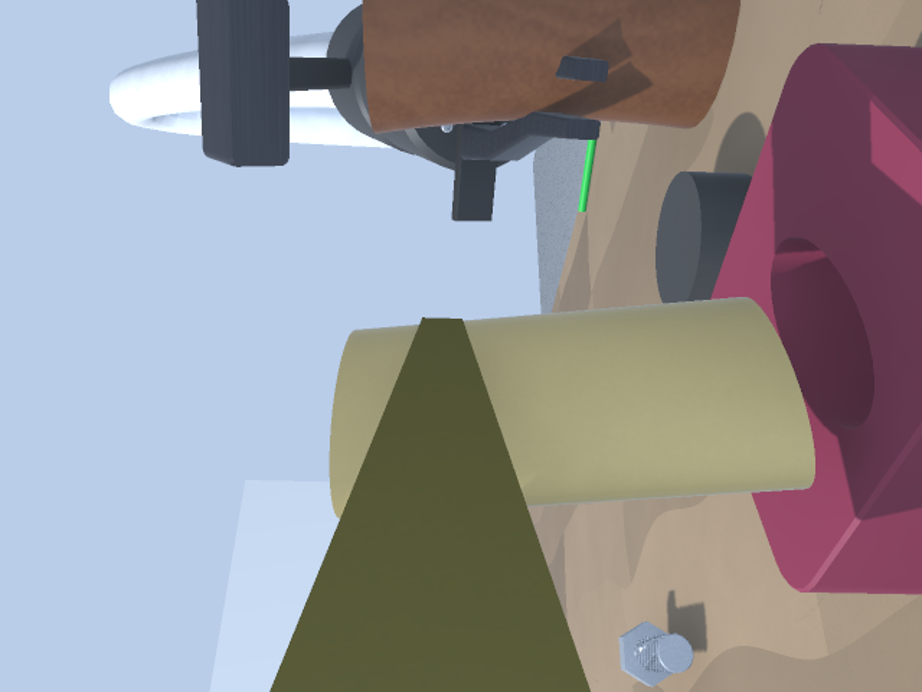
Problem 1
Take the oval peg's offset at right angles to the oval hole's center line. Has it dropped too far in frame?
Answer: Yes
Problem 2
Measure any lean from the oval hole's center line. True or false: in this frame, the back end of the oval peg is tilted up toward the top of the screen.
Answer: False
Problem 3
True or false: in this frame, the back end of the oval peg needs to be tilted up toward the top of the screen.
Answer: True
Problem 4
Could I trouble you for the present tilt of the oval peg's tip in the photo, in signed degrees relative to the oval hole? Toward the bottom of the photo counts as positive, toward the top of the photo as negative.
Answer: -6°
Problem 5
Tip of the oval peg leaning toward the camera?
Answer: Yes
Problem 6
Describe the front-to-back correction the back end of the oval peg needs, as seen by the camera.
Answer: Leaning toward the camera
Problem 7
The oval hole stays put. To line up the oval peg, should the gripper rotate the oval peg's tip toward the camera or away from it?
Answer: Rotate the tip 6° away from the camera.
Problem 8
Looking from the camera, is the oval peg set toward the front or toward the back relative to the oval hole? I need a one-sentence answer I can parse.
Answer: It is set toward the front.
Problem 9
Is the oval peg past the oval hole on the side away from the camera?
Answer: No
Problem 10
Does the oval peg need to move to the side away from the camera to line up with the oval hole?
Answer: Yes
